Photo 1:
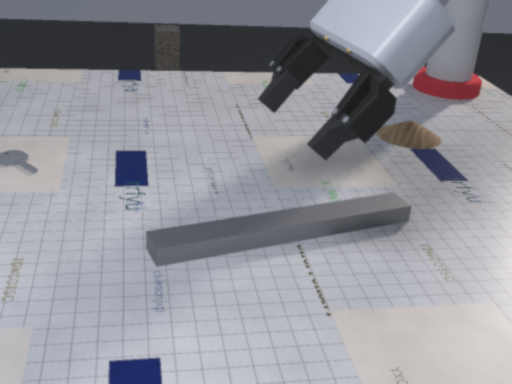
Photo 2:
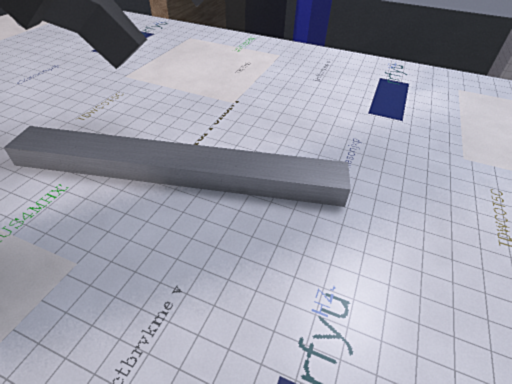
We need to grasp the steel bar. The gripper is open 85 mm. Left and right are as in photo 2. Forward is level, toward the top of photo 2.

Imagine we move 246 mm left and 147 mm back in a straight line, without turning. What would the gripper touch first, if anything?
Nothing
